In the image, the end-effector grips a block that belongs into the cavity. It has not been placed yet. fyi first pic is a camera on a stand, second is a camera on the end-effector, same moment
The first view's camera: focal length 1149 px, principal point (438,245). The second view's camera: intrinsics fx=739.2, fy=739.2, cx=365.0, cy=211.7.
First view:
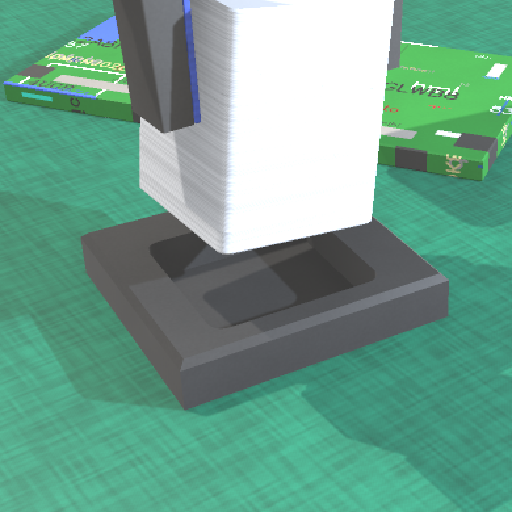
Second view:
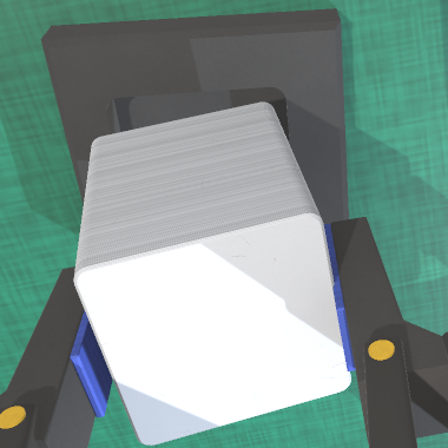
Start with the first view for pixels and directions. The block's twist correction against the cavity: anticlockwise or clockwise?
The twist correction is clockwise.
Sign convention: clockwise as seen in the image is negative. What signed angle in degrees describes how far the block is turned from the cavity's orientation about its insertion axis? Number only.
6
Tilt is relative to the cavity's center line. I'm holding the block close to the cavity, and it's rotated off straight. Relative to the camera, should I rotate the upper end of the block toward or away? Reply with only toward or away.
toward
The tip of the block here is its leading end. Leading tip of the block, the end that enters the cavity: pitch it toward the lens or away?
Away
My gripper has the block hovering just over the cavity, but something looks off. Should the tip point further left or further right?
Further right.
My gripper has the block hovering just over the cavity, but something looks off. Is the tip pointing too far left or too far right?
Too far left.
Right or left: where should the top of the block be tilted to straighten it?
left
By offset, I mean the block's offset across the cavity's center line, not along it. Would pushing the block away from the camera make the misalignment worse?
Yes
